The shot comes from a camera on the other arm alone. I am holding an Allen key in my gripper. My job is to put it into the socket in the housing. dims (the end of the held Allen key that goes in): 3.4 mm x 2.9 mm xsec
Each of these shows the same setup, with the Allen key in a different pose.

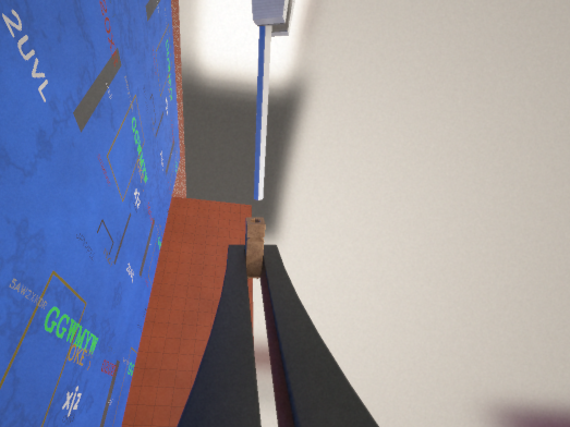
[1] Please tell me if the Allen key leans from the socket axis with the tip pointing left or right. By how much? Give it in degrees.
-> Right, 1.3 deg

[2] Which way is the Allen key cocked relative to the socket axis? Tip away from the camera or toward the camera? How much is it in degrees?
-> Away, 6.6 deg

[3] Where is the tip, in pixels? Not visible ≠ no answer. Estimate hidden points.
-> (258, 198)

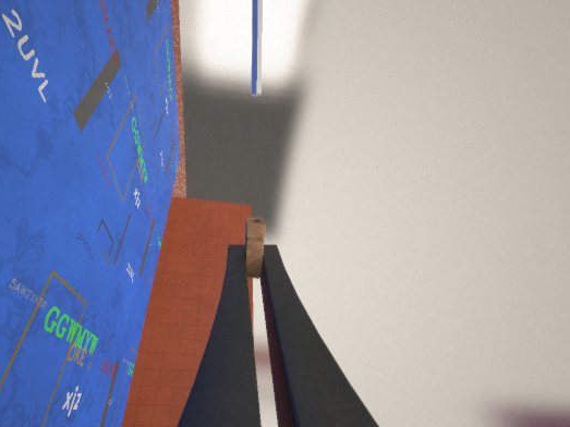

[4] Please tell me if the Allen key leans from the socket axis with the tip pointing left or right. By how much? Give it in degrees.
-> Right, 2.6 deg

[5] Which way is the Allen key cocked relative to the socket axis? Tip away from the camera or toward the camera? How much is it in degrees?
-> Toward, 12.1 deg

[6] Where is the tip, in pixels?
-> (256, 95)

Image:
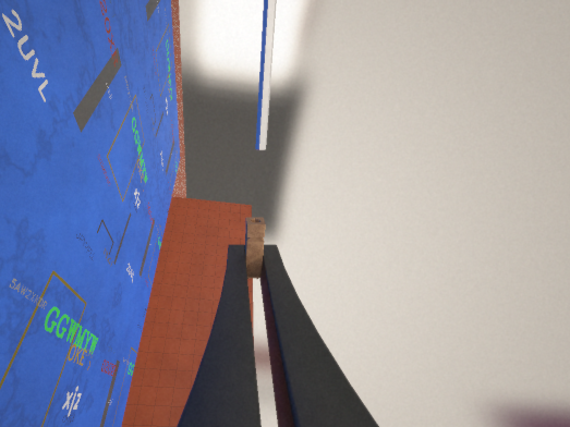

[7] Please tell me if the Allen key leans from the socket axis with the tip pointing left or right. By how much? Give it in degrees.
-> 0.0 deg

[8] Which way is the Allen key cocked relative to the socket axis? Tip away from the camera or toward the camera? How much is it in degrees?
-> 0.0 deg

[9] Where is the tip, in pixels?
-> (260, 149)

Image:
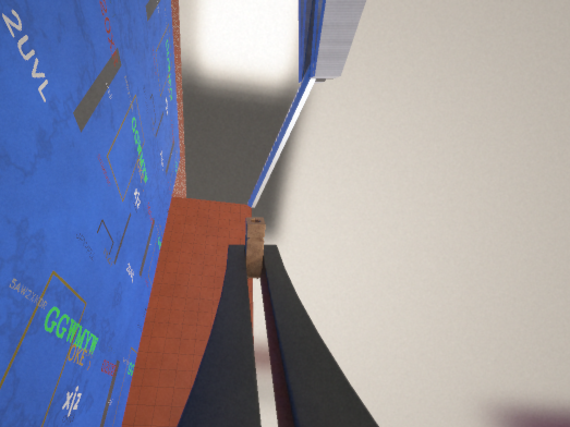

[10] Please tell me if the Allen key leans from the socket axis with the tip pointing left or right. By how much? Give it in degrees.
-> Left, 19.9 deg

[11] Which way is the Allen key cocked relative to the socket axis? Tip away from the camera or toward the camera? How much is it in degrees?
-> Away, 10.4 deg

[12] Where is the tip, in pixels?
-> (251, 205)

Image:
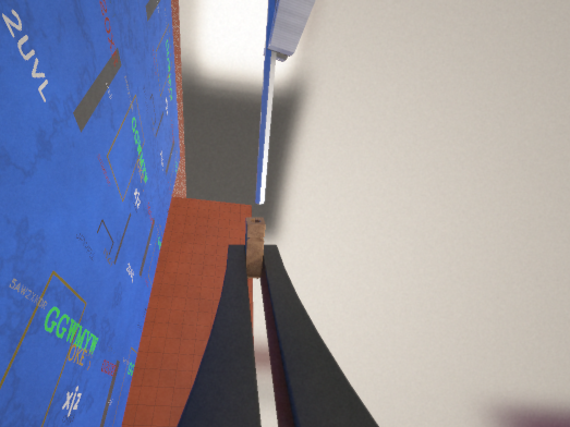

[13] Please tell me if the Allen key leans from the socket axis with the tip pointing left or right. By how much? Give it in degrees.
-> Left, 0.3 deg

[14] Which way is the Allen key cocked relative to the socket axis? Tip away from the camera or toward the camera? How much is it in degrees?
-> Away, 4.1 deg

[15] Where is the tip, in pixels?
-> (259, 202)

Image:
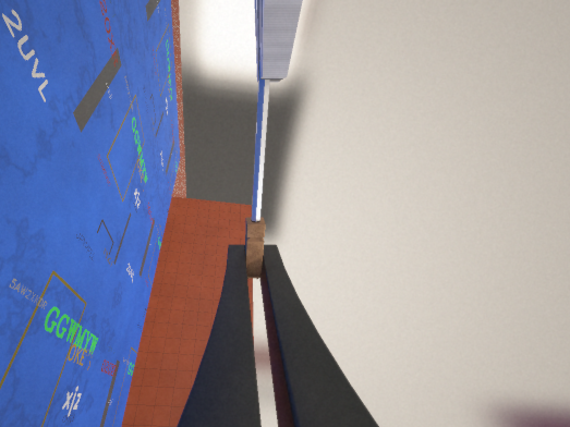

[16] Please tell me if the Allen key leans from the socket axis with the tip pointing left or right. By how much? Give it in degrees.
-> 0.0 deg

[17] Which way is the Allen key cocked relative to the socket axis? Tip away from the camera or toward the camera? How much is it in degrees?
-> 0.0 deg

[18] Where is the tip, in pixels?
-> (255, 220)

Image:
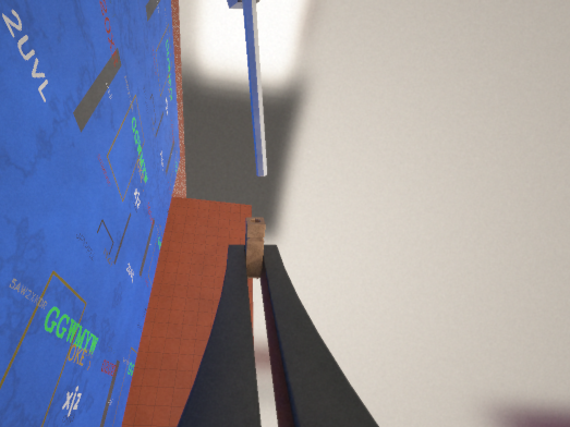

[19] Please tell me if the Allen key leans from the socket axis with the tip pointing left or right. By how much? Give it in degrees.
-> Right, 8.4 deg

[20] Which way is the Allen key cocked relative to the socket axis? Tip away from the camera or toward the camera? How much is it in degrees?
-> Away, 1.6 deg

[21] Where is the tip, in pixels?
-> (262, 175)
